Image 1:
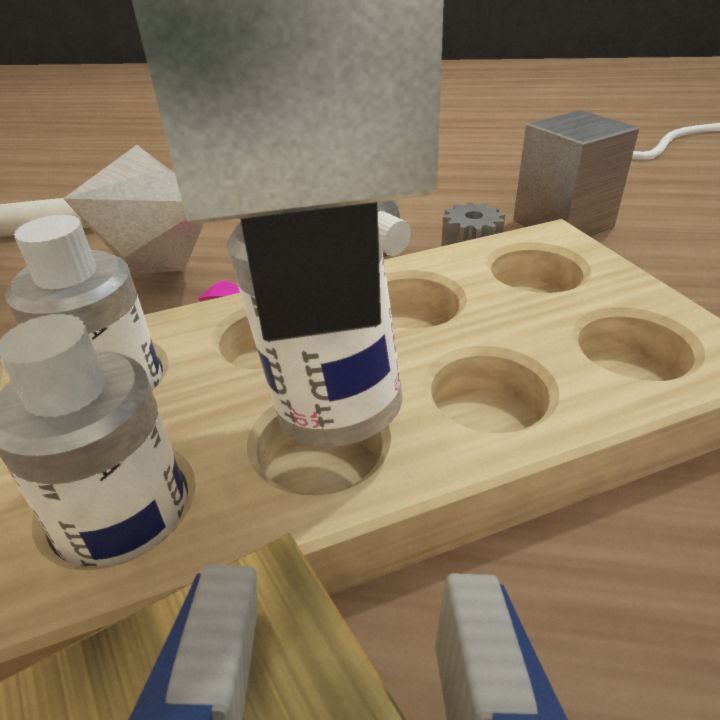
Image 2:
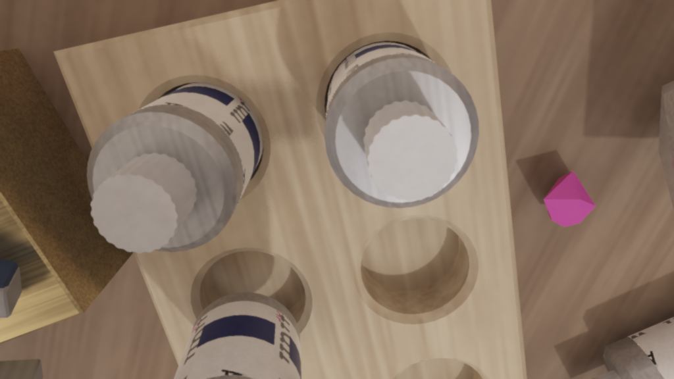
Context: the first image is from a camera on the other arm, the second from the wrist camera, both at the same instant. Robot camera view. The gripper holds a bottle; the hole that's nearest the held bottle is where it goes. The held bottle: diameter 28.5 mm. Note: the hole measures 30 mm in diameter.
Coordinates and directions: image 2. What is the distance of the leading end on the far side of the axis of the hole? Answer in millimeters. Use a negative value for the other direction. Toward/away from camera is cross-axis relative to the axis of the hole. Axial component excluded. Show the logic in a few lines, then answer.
Image 2: leading end at (246, 337), hole at (251, 301)
Image 1: leading end at (341, 409), hole at (318, 437)
Let g be the gap along the axis, d the offset away from image 2's camera, and s the offset to the right in image 2
s ≈ 1.3 mm
In image 2 it looks 9.2 mm out along the axis: 0.57 g + 0.82 d - 0.01 s = 9.2
In image 1 it looks 5.6 mm out along the axis: 0.7 g - 0.18 d + 0.69 s = 5.6
Solving: g = 8.2 mm, d = 5.6 mm
So: 5.6

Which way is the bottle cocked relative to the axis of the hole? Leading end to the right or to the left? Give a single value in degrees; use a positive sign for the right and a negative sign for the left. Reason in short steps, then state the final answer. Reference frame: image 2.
Leading end at (246, 337)
10 mm back along its center line: (243, 359)
If it were straight, that would be at (239, 362)
The difference has a component of 2.2 px to the right
At about 4.04 px/mm, that's 2.2 / 4.04 = 0.5 mm
Its back end leans asin(0.5 / 10) = 3° that way, so its leading end points to the left
So: -3

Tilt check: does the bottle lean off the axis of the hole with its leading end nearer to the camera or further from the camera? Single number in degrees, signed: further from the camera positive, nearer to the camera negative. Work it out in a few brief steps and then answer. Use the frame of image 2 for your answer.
If it were straight, the bottle would be seen about 38° from end-on
It's seen about 31° from end-on
Its back end leans 38 - 31 = 7° nearer to the camera, so its leading end points further from the camera
So: 7
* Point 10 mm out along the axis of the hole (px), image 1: (315, 406)
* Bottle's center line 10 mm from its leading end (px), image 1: (333, 374)
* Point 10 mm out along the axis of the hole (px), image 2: (245, 323)
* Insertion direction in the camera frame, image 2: [0.00, -0.35, 0.94]
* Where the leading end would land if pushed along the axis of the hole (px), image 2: (251, 319)
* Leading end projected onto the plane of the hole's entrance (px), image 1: (343, 435)

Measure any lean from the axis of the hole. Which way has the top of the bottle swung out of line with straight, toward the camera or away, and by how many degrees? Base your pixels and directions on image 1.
Away from the camera, 5°

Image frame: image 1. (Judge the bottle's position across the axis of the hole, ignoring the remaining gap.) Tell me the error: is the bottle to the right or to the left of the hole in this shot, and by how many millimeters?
To the right, 5.8 millimeters
